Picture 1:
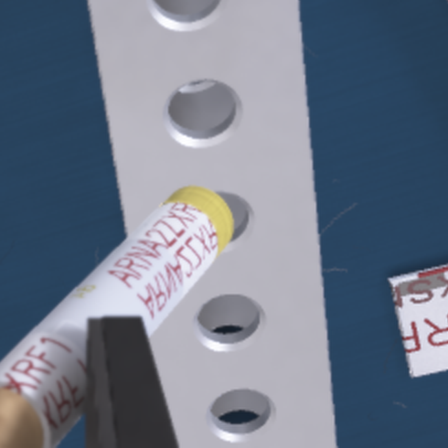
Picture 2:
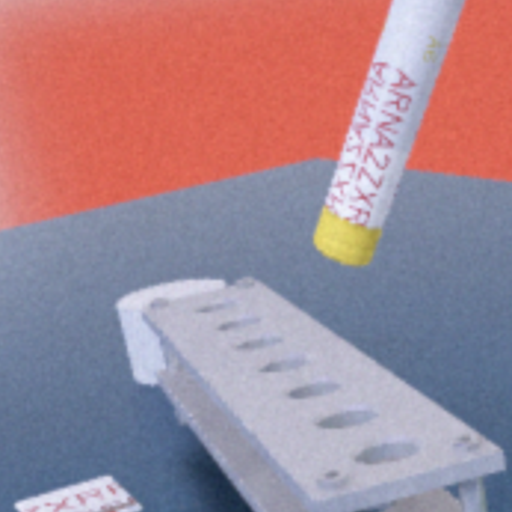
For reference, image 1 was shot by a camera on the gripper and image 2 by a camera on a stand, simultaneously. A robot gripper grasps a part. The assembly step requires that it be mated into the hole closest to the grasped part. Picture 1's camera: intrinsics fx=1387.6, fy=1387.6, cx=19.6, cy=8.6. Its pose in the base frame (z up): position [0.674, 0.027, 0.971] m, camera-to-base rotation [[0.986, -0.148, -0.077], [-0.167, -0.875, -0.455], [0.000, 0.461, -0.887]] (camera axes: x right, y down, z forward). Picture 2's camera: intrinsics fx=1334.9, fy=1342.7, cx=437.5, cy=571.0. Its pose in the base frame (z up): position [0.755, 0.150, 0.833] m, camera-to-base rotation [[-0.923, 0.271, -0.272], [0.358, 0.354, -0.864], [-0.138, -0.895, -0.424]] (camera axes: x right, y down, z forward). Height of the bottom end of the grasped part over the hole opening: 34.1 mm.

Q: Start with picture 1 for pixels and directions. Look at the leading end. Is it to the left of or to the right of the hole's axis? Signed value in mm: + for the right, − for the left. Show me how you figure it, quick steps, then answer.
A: Leading end at (200, 218), hole at (202, 113)
Gap along the axis ≈ 34.1 mm
Pushed straight in, it lands at (179, 113)
Its miss has a component of 22.4 px to the left
Scale that way ≈ 5.21 px/mm
Offset = 22.4 / 5.21 = 4.3 mm
Answer: -4.3
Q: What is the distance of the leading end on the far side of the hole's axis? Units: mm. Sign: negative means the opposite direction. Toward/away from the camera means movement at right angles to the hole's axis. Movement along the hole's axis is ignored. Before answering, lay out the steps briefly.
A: Picture 1: leading end at (200, 218), hole at (202, 113)
Picture 2: leading end at (340, 254), hole at (347, 415)
Let g be the gap along the axis, d the offset away from picture 1's camera, and s the offset to the right in picture 1
s ≈ -4.3 mm
In picture 1 it looks 17.4 mm out along the axis: 0.54 g + 0.84 d + 0.01 s = 17.4
In picture 2 it looks 32.6 mm out along the axis: 0.95 g + 0.29 d - 0.1 s = 32.6
Solving: g = 34.2 mm, d = -1.2 mm
Answer: -1.2
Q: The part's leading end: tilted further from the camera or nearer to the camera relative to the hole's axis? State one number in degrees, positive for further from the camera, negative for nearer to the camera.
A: 18
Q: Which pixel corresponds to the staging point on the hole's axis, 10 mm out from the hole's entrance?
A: (209, 141)
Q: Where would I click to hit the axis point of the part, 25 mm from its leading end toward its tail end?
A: (145, 277)
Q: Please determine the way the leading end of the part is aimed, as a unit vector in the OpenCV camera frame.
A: [0.45, -0.24, 0.86]
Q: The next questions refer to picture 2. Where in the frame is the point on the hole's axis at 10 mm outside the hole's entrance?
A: (339, 371)
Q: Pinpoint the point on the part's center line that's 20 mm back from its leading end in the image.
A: (373, 161)
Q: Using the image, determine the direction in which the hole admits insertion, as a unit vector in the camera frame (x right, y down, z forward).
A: [0.14, 0.90, 0.42]
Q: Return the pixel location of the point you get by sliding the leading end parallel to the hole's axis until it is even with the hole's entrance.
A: (367, 411)
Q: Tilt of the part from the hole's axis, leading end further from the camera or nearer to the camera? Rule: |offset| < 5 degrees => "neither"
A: further
